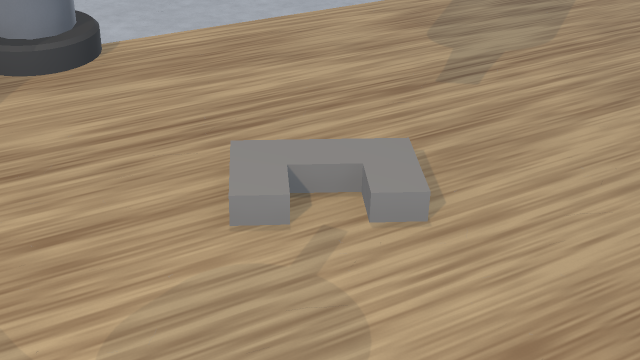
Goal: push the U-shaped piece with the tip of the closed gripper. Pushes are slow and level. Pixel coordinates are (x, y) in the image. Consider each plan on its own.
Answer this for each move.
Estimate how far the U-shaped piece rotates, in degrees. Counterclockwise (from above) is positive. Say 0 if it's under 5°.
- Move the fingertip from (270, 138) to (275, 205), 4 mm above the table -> 50
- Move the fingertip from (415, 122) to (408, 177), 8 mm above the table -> -30
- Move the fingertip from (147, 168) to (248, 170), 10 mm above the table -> 0
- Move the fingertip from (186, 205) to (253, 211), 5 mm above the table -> 14
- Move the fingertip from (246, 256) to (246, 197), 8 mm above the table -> -21
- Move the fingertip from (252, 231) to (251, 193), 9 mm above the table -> -23
